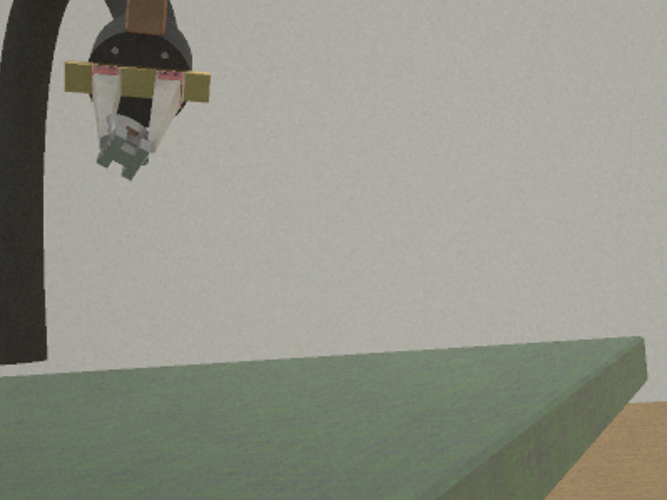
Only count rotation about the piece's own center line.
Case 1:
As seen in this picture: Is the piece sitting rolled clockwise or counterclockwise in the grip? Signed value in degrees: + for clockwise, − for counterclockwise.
28
